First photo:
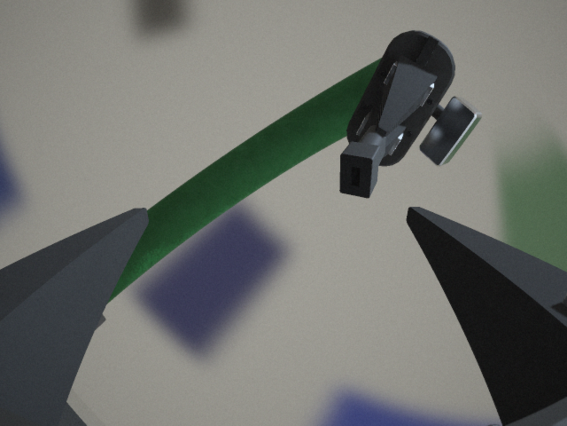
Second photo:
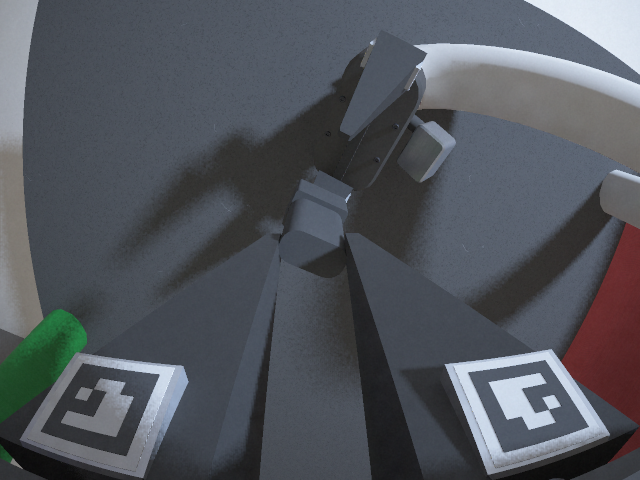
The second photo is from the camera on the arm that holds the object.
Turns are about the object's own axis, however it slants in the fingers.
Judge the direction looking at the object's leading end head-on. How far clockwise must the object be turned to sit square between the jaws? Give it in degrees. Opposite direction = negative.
+25
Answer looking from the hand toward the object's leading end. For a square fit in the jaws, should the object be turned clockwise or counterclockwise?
Counterclockwise
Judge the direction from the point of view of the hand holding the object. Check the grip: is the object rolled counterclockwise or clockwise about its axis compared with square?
Clockwise
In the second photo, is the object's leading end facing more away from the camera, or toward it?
Away
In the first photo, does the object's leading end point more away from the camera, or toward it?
Toward
